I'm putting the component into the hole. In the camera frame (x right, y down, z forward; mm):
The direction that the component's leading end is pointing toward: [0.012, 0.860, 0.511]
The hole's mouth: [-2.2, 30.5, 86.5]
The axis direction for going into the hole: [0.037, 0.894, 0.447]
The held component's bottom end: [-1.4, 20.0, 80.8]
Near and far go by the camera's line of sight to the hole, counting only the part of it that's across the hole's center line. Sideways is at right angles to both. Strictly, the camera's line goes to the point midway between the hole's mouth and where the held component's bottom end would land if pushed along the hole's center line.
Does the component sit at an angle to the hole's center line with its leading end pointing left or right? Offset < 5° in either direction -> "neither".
neither
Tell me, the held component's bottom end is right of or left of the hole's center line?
Right
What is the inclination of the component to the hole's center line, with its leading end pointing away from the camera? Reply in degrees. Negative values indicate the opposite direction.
4.2
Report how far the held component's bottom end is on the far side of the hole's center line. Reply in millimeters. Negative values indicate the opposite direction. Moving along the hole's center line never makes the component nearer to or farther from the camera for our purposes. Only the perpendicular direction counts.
-0.5
